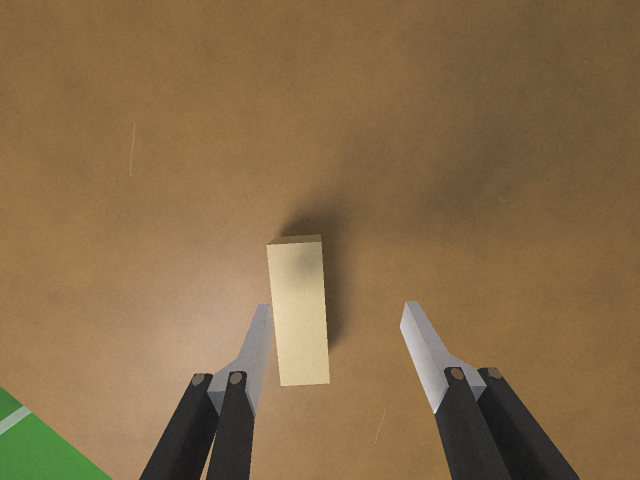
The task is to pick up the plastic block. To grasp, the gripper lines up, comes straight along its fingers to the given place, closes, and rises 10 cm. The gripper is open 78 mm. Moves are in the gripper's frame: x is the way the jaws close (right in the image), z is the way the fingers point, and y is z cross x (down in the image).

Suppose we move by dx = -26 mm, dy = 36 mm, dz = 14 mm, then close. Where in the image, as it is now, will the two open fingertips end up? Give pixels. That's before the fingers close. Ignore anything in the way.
(245, 337) and (352, 335)

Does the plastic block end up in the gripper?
No

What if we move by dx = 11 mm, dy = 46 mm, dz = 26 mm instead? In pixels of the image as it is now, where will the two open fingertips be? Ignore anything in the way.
(298, 331) and (396, 329)

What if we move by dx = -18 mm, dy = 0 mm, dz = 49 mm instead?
(259, 267) and (358, 266)

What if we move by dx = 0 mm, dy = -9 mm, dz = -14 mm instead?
(265, 327) and (414, 324)

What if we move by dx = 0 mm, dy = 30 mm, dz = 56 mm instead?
(287, 290) and (375, 288)
